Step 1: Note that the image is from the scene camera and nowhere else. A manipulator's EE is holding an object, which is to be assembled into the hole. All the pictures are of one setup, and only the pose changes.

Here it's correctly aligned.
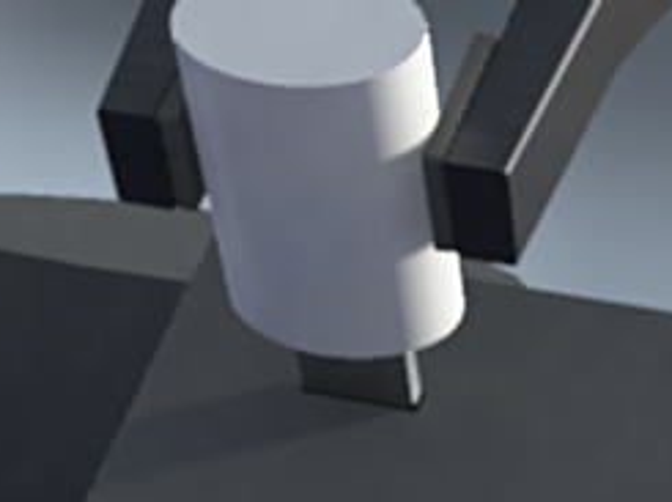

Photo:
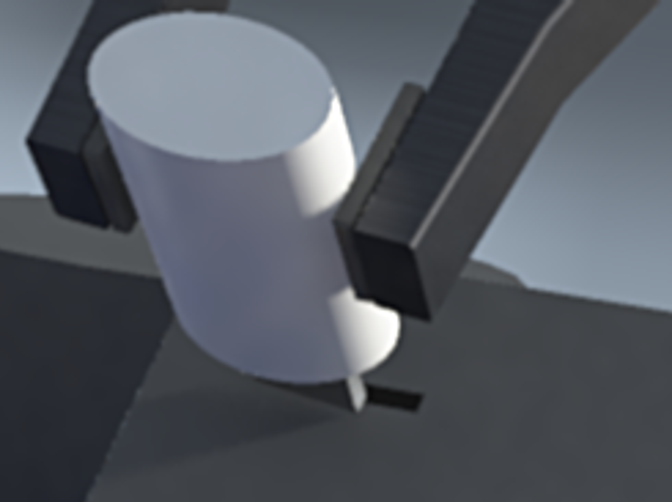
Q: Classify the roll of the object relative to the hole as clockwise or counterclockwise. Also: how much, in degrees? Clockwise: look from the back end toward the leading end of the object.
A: 8° clockwise

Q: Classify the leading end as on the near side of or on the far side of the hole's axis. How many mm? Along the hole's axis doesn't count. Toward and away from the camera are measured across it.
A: 1.4 mm to the far side

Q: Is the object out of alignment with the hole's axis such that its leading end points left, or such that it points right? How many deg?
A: 4° right

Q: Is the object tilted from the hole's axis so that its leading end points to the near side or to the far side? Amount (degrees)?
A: 7° to the far side
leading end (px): (310, 390)
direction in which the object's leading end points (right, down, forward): [0.25, 0.46, 0.86]

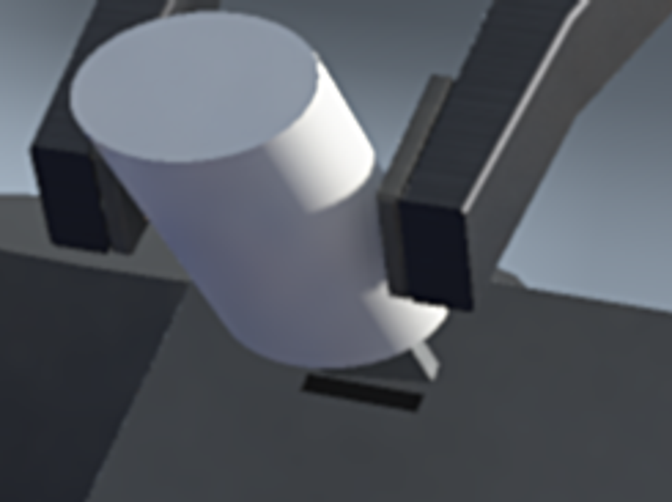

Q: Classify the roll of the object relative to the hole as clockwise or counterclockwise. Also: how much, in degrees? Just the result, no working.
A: 1° counterclockwise

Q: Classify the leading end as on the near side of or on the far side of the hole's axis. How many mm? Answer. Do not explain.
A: 4.1 mm to the near side

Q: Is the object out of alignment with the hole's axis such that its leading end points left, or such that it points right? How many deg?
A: 13° right

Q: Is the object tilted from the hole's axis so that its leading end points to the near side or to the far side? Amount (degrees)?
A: 8° to the far side
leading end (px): (381, 371)
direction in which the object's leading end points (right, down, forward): [0.40, 0.41, 0.82]

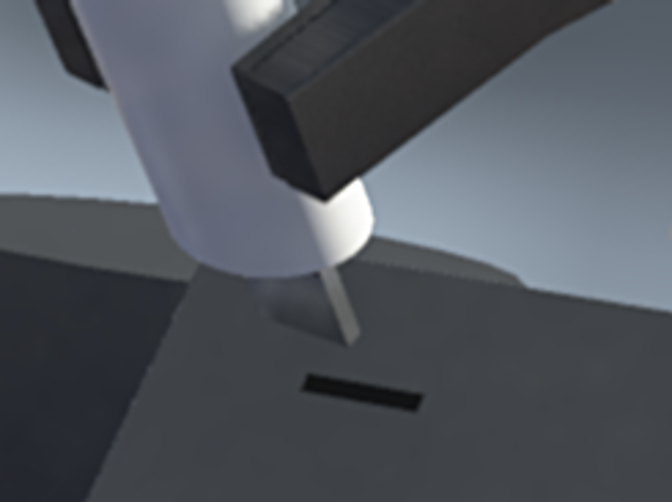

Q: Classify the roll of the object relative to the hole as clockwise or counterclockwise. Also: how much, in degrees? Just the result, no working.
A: 19° clockwise

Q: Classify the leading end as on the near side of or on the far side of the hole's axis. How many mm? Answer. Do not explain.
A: 0.3 mm to the near side

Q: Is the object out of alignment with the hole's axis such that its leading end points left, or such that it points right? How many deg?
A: 9° right

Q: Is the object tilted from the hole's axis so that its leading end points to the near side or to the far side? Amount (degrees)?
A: 8° to the near side
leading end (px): (310, 326)
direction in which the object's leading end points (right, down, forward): [0.35, 0.65, 0.68]
